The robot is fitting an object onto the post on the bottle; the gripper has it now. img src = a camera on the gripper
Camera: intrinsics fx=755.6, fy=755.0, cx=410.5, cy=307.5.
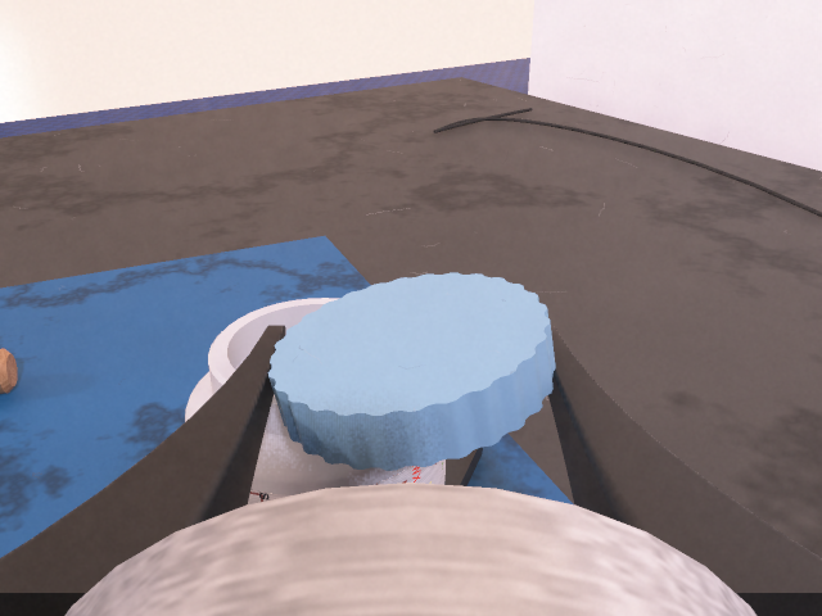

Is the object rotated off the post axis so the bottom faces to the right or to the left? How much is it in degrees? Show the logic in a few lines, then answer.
Bottom at (417, 382)
10 mm back along its center line: (408, 340)
If it were straight, that would be at (417, 340)
The difference has a component of 8.9 px to the left
At about 4.93 px/mm, that's 8.9 / 4.93 = 1.8 mm
Its top leans asin(1.8 / 10) = 10° that way, so its bottom points to the right
Answer: 10° right
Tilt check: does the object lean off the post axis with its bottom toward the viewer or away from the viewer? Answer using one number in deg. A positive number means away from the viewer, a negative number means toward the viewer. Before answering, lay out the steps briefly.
If it were straight, the object would be seen about 57° from end-on
It's seen about 59° from end-on
Its top leans 59 - 57 = 2° away from the viewer, so its bottom points toward the viewer
Answer: -2
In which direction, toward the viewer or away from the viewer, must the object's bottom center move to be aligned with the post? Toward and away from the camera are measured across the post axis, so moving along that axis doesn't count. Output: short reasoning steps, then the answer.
Bottom at (417, 382), post at (314, 342)
Gap along the axis ≈ 7.2 mm
Pushed straight on, it lands at (417, 410)
Its miss has a component of 71.5 px toward the viewer
Scale that way ≈ 2.34 px/mm
Offset = 71.5 / 2.34 = 30.6 mm
Answer: Away
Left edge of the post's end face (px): (213, 346)
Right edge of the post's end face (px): (413, 338)
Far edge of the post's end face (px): (317, 298)
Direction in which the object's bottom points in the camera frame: [0.18, 0.88, 0.43]
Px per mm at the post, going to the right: 4.1
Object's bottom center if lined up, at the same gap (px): (312, 317)
